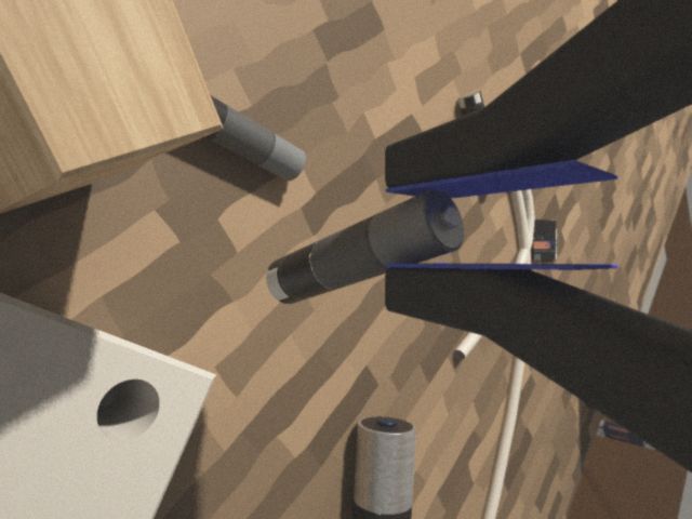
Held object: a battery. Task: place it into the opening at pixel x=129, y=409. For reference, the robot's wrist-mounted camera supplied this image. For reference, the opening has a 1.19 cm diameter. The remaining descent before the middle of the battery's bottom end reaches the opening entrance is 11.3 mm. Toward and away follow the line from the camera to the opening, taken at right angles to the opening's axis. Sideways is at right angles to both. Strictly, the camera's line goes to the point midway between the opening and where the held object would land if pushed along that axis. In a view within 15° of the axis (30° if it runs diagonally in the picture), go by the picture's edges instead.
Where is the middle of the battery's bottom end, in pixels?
(285, 281)
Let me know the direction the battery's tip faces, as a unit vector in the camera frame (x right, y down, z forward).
[-0.67, 0.26, 0.70]
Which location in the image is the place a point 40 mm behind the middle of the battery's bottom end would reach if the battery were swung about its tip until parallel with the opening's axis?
(432, 289)
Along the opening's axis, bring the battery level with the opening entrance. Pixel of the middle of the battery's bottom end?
(257, 279)
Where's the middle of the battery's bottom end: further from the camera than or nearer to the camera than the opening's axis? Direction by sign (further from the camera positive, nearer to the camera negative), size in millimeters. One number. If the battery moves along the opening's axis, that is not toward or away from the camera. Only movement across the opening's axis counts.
19.1
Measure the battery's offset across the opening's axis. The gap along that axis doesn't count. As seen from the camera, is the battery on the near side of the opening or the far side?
far
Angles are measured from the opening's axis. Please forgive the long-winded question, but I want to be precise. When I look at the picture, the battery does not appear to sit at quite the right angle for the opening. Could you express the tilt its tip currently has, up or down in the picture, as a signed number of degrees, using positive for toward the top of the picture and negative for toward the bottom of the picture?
-14°
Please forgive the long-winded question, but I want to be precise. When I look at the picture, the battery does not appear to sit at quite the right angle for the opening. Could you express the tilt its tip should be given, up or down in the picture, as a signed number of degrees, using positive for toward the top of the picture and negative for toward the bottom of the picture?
+14°
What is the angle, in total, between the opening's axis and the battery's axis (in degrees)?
15°
